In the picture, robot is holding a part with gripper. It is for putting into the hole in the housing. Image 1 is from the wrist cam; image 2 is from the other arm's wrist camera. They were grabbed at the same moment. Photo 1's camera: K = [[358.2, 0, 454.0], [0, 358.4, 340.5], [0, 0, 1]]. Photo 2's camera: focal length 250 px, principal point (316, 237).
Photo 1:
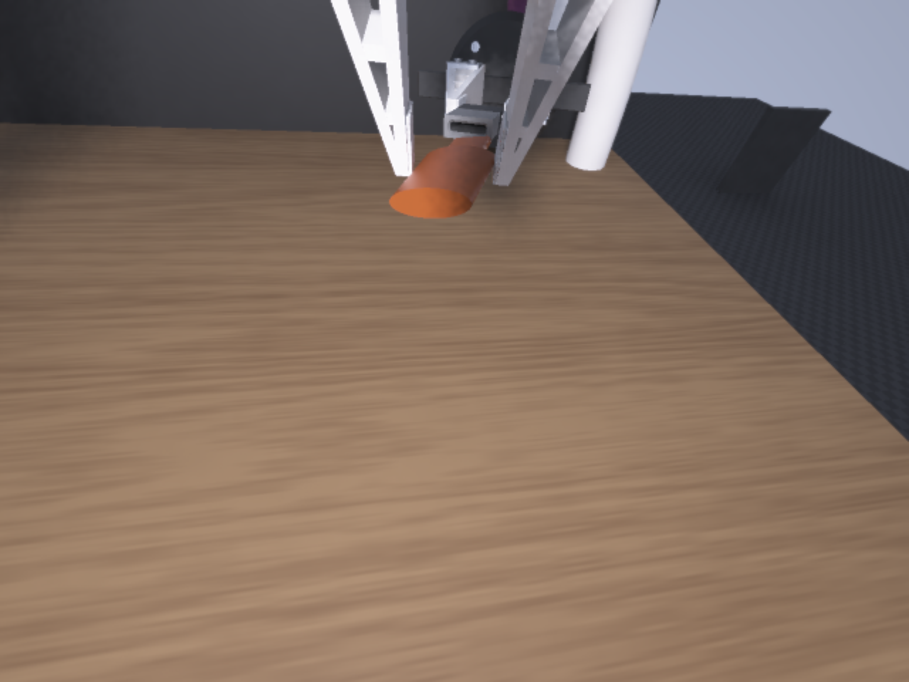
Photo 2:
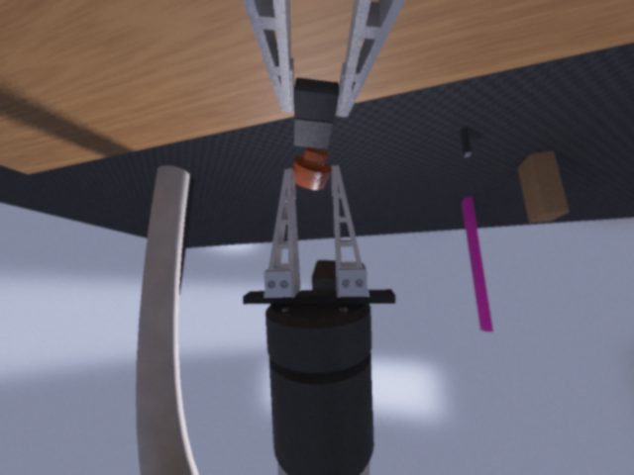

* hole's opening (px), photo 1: (467, 128)
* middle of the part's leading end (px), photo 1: (472, 140)
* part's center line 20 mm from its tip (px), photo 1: (454, 166)
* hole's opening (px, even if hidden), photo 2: (311, 141)
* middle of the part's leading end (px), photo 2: (316, 151)
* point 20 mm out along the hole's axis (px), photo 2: (308, 166)
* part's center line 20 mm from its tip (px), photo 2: (312, 168)
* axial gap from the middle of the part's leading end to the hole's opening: 8.9 mm
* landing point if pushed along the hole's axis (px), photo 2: (318, 139)
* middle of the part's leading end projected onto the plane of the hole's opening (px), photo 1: (477, 135)
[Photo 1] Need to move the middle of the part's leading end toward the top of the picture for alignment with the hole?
yes
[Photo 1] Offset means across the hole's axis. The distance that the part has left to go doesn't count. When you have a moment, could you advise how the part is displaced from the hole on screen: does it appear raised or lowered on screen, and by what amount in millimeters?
Lowered, 2.1 mm
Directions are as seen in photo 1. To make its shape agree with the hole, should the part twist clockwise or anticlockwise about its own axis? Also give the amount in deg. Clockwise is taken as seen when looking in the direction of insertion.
10° clockwise
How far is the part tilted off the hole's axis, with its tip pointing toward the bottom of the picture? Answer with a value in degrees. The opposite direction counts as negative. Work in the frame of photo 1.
-10
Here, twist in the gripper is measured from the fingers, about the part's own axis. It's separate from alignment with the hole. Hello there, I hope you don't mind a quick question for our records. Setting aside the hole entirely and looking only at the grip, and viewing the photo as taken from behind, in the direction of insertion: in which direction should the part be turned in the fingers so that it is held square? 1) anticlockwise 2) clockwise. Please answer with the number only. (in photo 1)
2
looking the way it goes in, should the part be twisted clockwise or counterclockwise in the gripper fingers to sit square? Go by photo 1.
clockwise
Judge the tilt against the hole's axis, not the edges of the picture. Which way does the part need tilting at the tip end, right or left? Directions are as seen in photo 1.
Left
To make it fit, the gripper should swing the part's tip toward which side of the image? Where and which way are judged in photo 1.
Left
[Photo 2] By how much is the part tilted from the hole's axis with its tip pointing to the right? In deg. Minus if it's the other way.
+4
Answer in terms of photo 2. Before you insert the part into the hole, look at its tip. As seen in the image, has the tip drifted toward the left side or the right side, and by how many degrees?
The right side, 4 degrees
